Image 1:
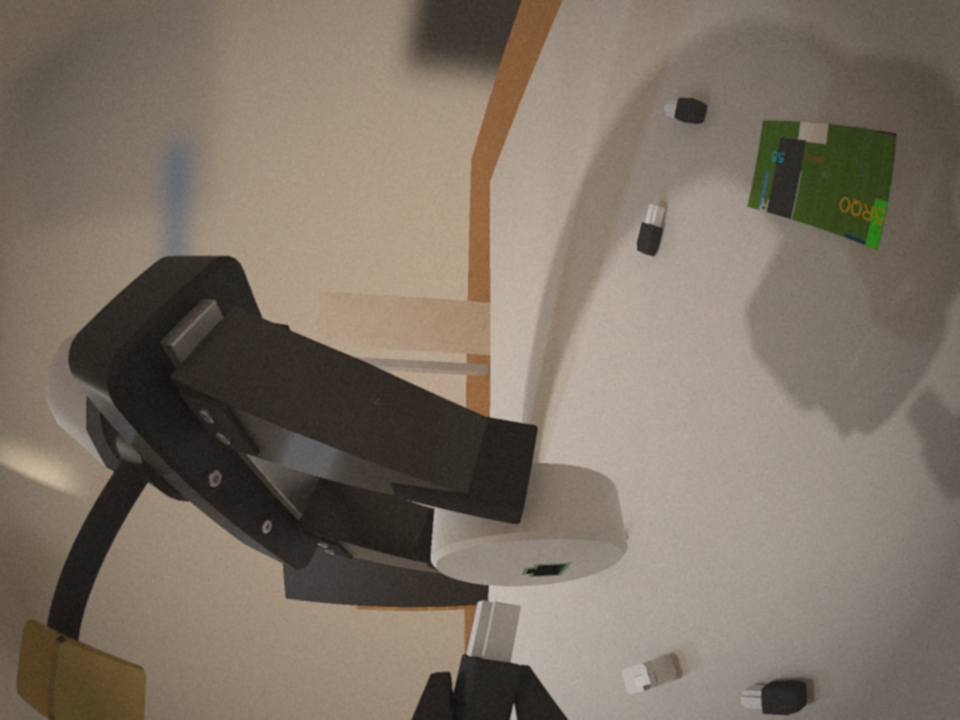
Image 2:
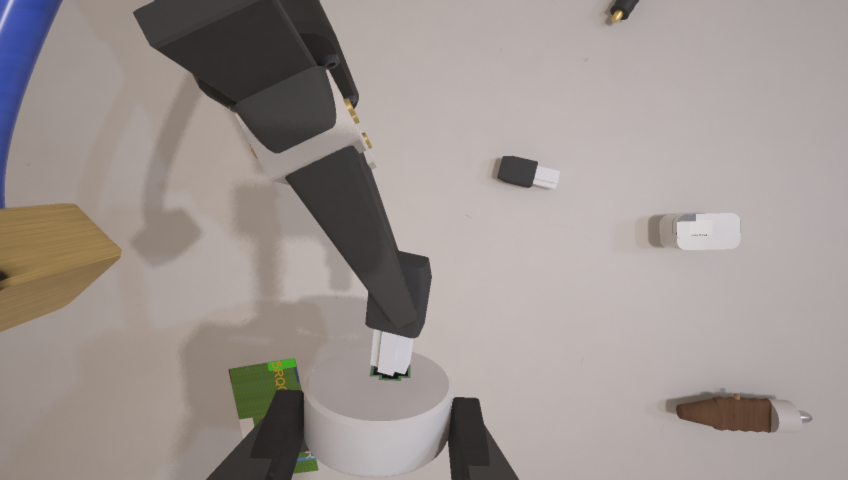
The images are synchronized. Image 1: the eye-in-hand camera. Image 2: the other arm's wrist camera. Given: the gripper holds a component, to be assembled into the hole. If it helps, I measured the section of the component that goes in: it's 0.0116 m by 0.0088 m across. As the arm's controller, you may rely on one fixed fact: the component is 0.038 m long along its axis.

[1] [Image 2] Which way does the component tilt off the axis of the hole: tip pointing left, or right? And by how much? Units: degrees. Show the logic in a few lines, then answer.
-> Tip at (390, 363)
30 mm back along its center line: (400, 281)
If it were straight, that would be at (395, 274)
The difference has a component of 5.3 px right
At about 3.27 px/mm, that's 5.3 / 3.27 = 1.6 mm
Its rear end leans asin(1.6 / 30) = 3° that way, so its tip points left
So: 3° left

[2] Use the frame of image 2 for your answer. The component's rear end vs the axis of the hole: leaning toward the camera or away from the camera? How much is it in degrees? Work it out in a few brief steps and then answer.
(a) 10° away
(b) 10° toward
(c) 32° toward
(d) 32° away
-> If it were straight, the component would be seen about 62° from end-on
It's seen about 52° from end-on
Its rear end leans 62 - 52 = 10° toward the camera, so its tip points away from the camera
So: b

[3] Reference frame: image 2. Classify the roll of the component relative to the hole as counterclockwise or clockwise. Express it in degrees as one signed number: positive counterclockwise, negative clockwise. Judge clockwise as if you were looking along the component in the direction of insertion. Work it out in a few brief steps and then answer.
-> Across its tip, its midline runs from (373, 359) to (407, 368)
Matched to the hole, that would run from (372, 362) to (408, 365)
So it's rolled about 15° clockwise
So: -15

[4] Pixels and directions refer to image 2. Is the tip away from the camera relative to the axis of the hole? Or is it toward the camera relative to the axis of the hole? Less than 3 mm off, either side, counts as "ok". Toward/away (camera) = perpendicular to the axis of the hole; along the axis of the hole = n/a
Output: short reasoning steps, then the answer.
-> Image 2: tip at (390, 363), hole at (390, 370)
Image 1: tip at (501, 604), hole at (548, 570)
Let g be the gap along the axis, d the offset away from image 2's camera, and s the offset to the right in image 2
s ≈ -0.2 mm
In image 2 it looks 2.0 mm out along the axis: 0.88 g + 0.48 d = 2.0
In image 1 it looks -12.5 mm across the axis (right is positive): 0.99 d - 0.16 s = -12.5
Solving: g = 9.2 mm, d = -12.7 mm
So: toward
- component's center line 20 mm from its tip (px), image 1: (486, 677)
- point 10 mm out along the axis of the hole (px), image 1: (550, 605)
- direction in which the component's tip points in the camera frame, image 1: [0.19, -0.72, 0.67]
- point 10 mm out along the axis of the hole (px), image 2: (392, 344)
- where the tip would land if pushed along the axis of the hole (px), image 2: (388, 389)
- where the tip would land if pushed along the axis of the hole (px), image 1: (501, 571)
